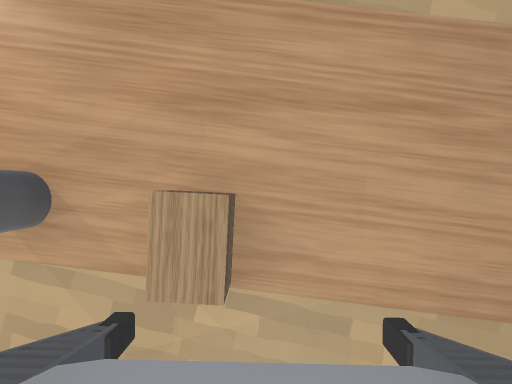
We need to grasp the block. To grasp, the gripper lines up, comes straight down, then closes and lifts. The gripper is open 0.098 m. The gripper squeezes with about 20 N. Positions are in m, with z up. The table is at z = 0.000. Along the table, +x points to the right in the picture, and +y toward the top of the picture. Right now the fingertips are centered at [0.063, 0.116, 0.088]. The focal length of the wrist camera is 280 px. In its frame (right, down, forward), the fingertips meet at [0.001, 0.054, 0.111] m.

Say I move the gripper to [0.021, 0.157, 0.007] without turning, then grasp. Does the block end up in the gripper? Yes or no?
Yes

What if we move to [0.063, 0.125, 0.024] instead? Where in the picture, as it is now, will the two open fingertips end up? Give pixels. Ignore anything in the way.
[180, 261] and [337, 264]

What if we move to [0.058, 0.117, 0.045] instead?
[160, 286] and [338, 289]

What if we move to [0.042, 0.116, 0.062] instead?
[115, 299] and [314, 303]

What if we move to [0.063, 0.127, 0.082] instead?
[141, 294] and [376, 299]

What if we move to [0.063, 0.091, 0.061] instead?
[159, 350] and [358, 354]

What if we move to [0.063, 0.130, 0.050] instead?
[166, 265] and [351, 268]

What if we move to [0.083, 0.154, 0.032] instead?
[209, 216] and [375, 218]
